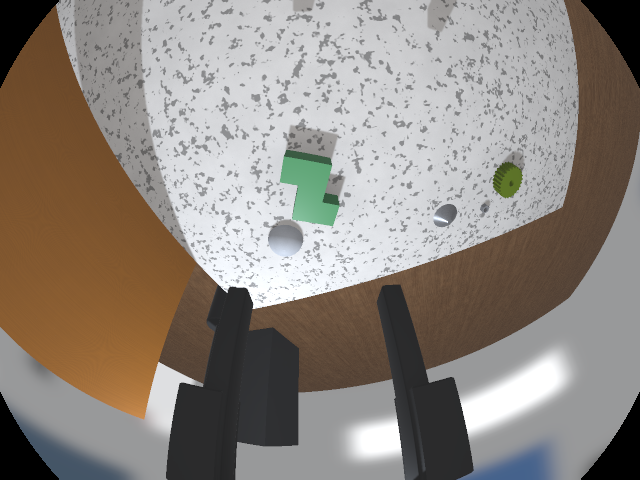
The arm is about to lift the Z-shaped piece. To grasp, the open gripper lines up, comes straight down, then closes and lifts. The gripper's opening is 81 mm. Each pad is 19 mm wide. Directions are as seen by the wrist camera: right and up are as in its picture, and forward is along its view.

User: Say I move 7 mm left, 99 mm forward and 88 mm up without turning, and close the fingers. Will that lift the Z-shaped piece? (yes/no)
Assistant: yes
